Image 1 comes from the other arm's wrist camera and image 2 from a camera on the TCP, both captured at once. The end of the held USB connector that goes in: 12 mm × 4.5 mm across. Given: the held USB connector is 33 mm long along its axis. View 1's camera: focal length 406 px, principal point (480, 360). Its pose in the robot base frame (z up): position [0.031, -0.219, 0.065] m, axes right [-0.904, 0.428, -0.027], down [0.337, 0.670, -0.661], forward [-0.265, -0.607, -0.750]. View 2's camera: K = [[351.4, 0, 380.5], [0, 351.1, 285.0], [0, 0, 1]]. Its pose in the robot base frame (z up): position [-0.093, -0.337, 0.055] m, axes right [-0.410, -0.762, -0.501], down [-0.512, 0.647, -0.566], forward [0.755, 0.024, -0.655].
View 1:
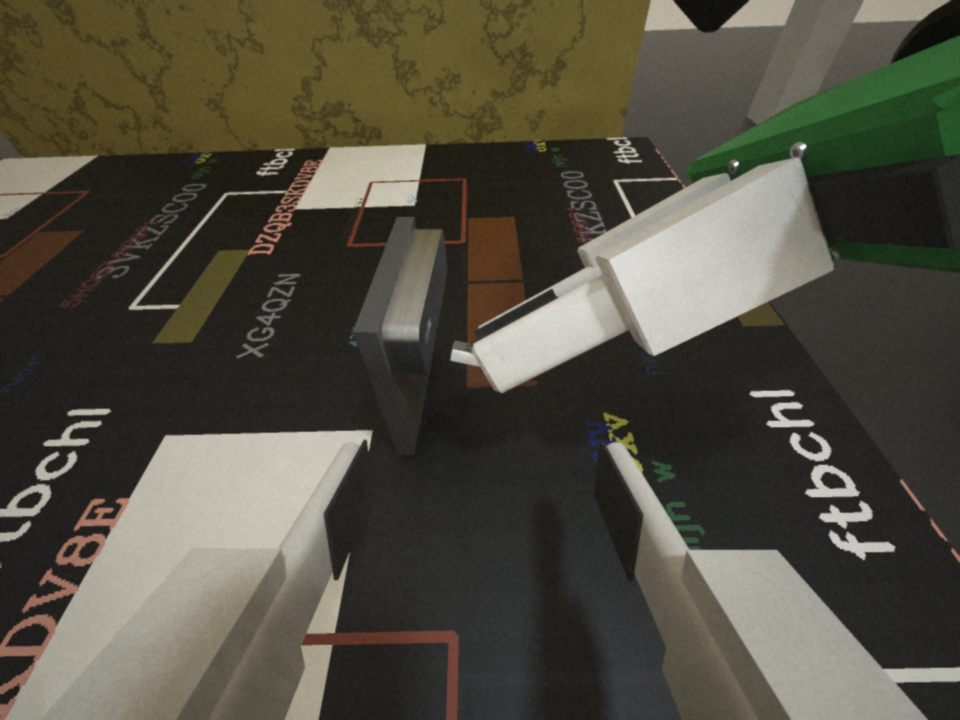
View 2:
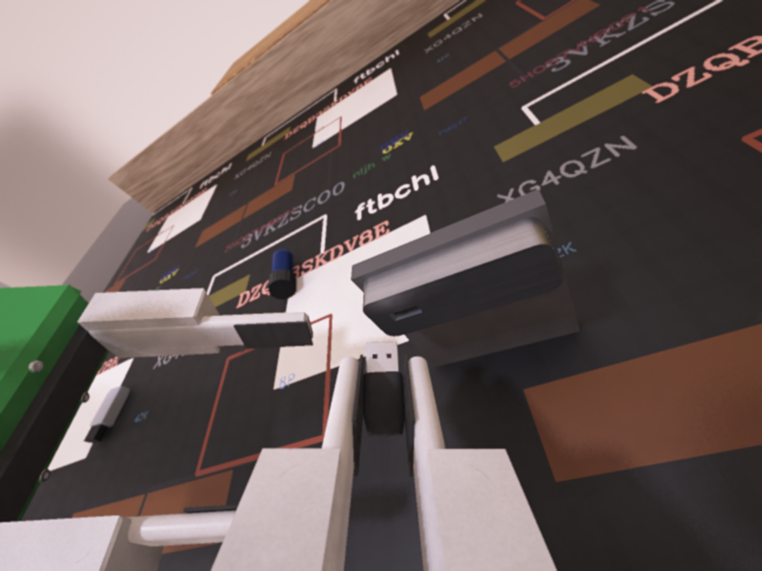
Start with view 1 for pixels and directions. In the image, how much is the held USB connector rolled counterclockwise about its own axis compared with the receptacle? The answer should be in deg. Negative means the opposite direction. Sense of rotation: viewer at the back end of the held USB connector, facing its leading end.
-30

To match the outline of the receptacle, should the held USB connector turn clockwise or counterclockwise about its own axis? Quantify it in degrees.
counterclockwise, 30°

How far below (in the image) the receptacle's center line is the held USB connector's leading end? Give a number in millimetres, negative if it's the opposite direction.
7.4

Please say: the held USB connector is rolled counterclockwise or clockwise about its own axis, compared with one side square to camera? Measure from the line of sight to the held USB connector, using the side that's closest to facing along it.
counterclockwise

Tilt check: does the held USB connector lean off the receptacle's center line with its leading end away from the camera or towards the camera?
towards

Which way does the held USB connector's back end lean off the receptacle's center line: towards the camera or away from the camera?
away

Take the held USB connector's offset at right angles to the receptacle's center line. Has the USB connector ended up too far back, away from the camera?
No

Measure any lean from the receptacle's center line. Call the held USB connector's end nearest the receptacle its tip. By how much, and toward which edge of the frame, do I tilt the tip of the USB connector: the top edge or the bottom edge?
11° toward the bottom edge

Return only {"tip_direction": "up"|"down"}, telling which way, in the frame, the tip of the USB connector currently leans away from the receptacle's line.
{"tip_direction": "up"}
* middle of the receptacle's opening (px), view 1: (428, 330)
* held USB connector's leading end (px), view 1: (452, 350)
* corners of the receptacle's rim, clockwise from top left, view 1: (429, 315), (431, 324), (426, 345), (424, 337)
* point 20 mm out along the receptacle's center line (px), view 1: (477, 331)
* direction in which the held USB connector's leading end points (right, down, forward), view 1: [-0.98, -0.21, -0.05]
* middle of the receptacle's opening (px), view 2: (405, 313)
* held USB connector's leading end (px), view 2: (381, 343)
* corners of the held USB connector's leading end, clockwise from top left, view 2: (365, 342), (397, 341), (396, 344), (366, 346)
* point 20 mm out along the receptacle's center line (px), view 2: (407, 358)
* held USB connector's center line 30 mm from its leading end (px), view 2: (384, 426)
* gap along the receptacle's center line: 11.0 mm
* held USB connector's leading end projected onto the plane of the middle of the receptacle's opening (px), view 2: (381, 320)
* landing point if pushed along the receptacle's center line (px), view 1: (423, 349)

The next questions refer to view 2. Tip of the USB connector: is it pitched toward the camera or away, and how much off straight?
Toward, 12°

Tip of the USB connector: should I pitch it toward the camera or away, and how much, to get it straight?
Away, 12°
